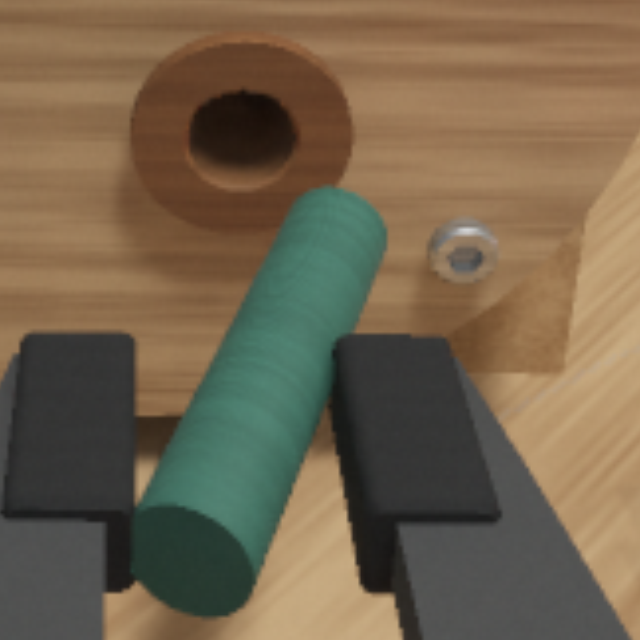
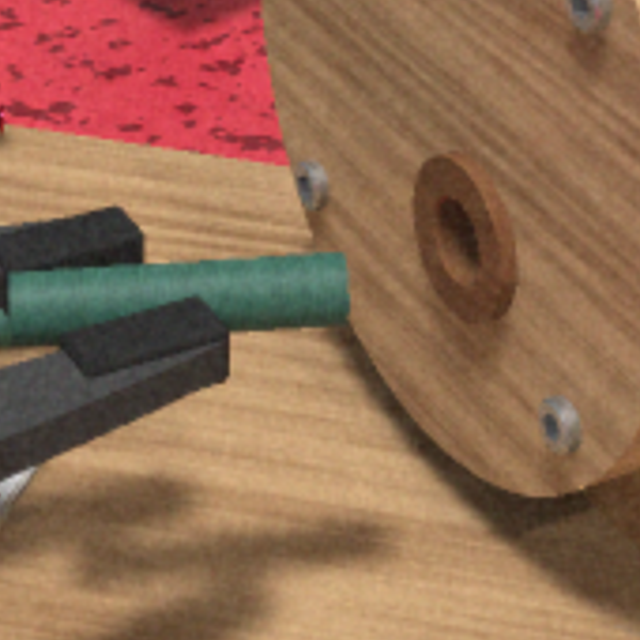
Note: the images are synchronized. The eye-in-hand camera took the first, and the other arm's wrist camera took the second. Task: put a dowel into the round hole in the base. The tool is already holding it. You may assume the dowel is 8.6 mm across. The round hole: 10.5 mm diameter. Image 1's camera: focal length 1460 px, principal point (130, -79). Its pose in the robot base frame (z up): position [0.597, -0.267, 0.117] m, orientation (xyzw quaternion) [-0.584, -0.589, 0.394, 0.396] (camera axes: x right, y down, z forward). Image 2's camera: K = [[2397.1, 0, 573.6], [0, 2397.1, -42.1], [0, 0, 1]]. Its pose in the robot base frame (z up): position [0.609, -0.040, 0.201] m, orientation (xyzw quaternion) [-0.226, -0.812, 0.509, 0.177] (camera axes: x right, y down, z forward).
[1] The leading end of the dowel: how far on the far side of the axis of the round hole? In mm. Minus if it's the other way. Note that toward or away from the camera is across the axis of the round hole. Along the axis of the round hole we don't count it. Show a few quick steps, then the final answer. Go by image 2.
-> Image 2: tip at (344, 288), round hole at (455, 240)
Image 1: tip at (337, 231), round hole at (241, 140)
Let g be the gap along the axis, d the offset away from image 2's camera, and s the offset downward in image 2
s ≈ 1.8 mm
In image 2 it looks 14.0 mm out along the axis: 0.89 g + 0.45 d = 14.0
In image 1 it looks 6.9 mm across the axis (right is positive): -0.88 d + 0.47 s = 6.9
Solving: g = 19.2 mm, d = -6.9 mm
Answer: -6.9
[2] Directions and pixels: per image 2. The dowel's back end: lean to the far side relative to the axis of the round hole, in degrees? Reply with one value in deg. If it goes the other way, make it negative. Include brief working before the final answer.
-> If it were straight, the dowel would be seen about 66° from end-on
It's seen about 83° from end-on
Its back end leans 83 - 66 = 17° to the far side, so its tip points to the near side
Answer: 17
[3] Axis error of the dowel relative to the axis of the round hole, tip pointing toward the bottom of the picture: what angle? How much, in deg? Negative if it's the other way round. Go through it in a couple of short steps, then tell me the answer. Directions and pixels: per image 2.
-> Tip at (344, 288)
30 mm back along its center line: (83, 306)
If it were straight, that would be at (104, 358)
The difference has a component of 56.6 px toward the top of the picture
At about 8.92 px/mm, that's 56.6 / 8.92 = 6.3 mm
Its back end leans asin(6.3 / 30) = 12° that way, so its tip points toward the bottom of the picture
Answer: 12
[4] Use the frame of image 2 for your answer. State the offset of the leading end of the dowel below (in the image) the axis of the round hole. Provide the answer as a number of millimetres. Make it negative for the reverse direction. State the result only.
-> 1.8
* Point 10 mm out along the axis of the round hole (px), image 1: (249, 197)
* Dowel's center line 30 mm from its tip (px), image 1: (227, 472)
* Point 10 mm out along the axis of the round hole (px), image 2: (385, 260)
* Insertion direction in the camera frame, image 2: [0.84, -0.19, 0.52]
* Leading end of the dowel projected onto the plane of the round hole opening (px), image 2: (484, 247)
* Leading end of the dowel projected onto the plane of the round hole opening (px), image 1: (311, 117)
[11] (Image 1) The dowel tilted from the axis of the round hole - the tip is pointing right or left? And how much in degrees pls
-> Right, 21 degrees
